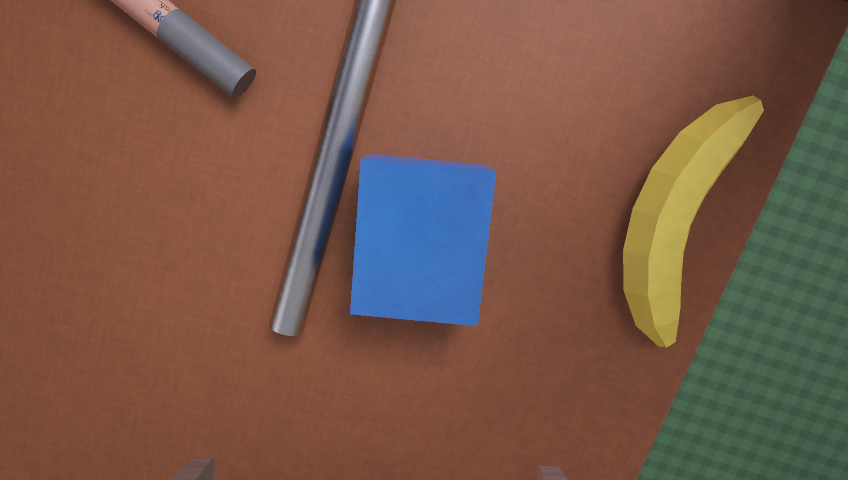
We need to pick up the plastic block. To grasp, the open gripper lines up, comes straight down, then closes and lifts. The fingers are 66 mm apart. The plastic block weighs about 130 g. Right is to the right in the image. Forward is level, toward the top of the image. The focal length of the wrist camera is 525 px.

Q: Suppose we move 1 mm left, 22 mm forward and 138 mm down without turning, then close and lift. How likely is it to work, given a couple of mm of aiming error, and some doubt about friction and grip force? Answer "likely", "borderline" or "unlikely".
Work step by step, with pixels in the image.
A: Open fingertips: [332, 232] and [477, 235]
Their height above the table: 20 mm
Way in: a finger hits the plastic block at [482, 241].
Answer: unlikely

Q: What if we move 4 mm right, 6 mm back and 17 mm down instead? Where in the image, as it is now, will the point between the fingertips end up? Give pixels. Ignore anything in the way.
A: [401, 447]

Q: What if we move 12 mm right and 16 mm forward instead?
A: [432, 395]
